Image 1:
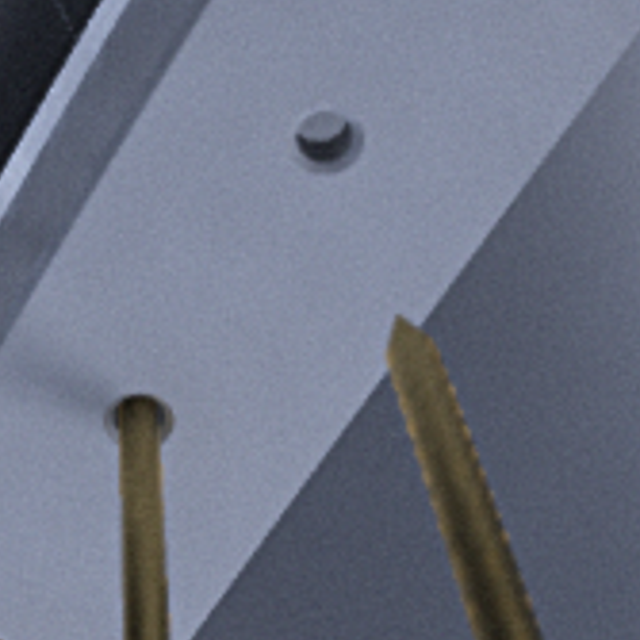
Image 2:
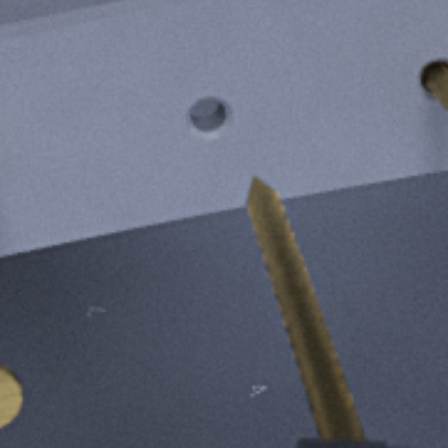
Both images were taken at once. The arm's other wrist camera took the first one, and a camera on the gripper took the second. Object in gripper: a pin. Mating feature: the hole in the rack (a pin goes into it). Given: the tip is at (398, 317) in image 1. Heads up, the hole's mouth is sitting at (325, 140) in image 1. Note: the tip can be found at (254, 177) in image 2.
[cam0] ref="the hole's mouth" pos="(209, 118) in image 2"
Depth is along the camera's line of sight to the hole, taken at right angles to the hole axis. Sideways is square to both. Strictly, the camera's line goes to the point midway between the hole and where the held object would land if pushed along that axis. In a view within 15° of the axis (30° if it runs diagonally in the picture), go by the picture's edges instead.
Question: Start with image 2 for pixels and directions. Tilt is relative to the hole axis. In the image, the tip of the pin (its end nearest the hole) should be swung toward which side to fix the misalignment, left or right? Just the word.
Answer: left
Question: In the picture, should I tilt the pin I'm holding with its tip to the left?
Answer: Yes
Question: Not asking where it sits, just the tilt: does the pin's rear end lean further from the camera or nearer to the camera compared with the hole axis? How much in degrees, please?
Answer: 1.2 degrees nearer
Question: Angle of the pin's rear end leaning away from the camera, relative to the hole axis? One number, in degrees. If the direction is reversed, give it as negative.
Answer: -1.2
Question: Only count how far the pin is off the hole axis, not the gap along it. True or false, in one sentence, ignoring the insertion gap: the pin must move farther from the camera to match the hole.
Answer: True, it must move farther from the camera.
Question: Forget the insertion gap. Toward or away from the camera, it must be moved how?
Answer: Away from the camera
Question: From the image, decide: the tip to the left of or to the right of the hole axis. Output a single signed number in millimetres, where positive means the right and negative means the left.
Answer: 1.8
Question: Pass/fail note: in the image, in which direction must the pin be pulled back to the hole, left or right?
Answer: Left
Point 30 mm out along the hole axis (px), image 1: (380, 357)
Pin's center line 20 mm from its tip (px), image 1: (461, 496)
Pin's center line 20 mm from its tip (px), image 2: (295, 294)
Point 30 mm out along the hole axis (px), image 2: (268, 261)
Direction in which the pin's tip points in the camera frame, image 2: [-0.06, -0.69, 0.72]
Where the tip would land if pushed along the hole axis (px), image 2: (215, 89)
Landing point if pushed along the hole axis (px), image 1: (358, 175)
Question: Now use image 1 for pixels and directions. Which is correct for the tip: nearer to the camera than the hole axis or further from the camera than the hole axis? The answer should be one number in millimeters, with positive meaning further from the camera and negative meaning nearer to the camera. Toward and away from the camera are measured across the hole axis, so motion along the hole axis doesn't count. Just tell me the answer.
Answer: 3.2
